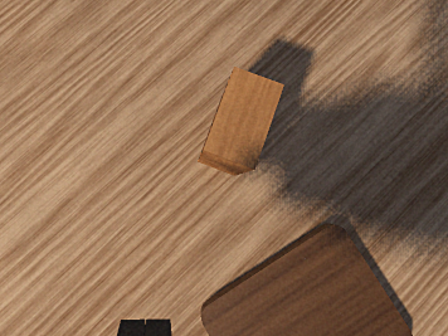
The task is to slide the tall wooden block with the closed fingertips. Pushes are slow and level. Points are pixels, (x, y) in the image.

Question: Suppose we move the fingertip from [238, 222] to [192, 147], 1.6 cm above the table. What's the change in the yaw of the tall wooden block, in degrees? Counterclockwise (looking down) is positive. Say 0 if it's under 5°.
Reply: -30
